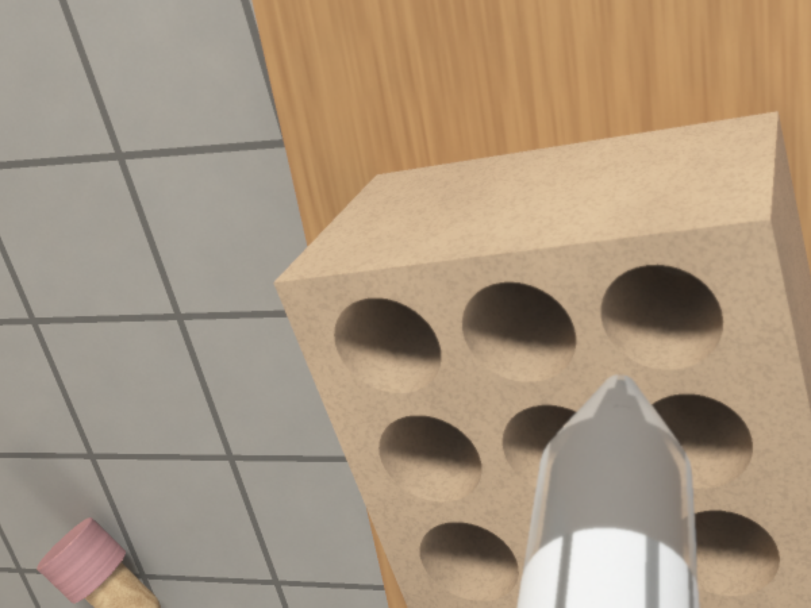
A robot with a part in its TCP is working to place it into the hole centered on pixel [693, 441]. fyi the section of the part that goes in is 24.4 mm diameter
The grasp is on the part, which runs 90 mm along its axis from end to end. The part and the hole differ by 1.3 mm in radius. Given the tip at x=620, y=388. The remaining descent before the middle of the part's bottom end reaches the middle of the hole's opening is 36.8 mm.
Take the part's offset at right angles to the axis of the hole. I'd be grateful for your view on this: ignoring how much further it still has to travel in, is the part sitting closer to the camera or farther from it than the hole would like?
closer

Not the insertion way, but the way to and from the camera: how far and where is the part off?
40 mm too close to the camera

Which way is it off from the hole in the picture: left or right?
Left

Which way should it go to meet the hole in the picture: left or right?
Right

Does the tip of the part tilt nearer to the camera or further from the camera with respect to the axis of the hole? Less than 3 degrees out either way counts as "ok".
ok

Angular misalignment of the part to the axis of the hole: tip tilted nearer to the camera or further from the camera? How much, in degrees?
1.2 degrees further

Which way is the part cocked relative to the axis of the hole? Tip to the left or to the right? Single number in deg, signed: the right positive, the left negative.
-8.1

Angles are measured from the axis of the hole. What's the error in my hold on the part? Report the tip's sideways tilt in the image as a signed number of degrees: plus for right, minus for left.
-8.1°

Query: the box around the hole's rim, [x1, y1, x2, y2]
[636, 393, 752, 488]

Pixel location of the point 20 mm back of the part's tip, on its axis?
x=615, y=468

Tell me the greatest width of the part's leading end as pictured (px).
34

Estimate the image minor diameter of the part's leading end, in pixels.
27

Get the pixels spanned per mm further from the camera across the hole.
3.4

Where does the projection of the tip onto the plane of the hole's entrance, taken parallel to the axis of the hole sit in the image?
x=650, y=280

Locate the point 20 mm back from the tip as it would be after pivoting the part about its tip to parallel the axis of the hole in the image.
x=598, y=466
